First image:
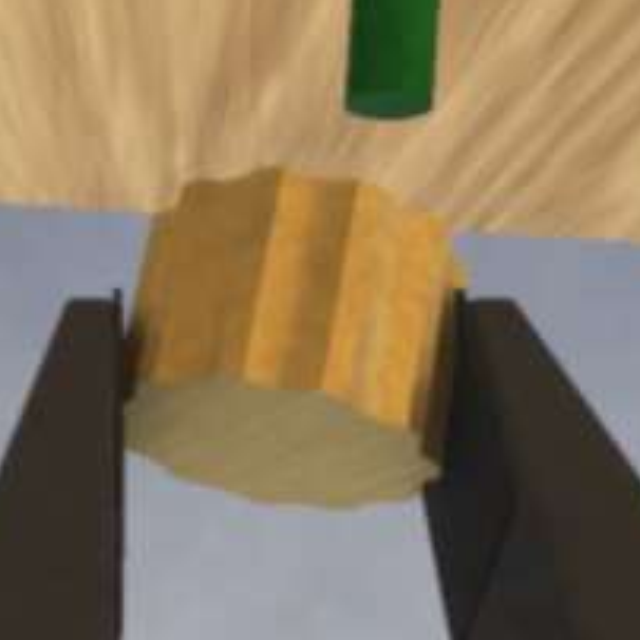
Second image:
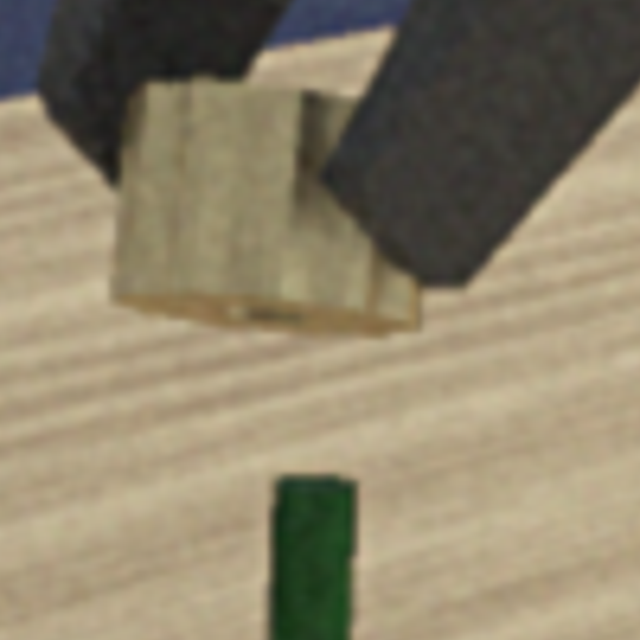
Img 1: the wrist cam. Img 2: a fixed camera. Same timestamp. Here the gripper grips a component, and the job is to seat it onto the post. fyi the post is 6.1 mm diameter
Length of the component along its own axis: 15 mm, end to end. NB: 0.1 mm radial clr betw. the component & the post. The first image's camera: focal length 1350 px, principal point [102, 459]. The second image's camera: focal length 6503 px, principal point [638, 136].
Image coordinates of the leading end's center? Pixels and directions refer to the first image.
[305, 257]
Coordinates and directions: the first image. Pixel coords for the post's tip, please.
[388, 106]
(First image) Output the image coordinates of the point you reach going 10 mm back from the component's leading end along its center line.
[281, 387]
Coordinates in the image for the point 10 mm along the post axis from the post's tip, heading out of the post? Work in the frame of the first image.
[379, 248]
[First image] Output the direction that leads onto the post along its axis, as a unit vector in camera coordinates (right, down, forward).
[0.07, -1.00, 0.05]
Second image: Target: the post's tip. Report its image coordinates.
[315, 482]
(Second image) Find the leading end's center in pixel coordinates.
[265, 315]
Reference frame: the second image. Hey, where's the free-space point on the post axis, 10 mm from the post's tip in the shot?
[321, 341]
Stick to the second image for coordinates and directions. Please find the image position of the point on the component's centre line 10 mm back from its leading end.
[279, 173]
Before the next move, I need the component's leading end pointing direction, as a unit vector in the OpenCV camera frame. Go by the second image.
[-0.09, 0.99, -0.15]
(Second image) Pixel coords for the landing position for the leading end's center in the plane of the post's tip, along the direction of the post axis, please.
[258, 470]
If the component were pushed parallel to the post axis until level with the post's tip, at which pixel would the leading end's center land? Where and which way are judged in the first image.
[316, 100]
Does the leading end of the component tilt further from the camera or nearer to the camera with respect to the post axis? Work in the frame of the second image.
Nearer
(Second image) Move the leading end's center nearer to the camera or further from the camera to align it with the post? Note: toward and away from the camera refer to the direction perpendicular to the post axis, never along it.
Nearer
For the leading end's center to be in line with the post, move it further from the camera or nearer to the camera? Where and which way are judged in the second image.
Nearer
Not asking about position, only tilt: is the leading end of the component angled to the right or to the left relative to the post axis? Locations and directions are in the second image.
Left
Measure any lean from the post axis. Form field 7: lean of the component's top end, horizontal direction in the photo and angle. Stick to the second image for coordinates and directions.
Right, 3°
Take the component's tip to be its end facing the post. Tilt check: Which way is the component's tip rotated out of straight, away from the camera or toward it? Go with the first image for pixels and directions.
The tip is rotated 18° away from the camera.
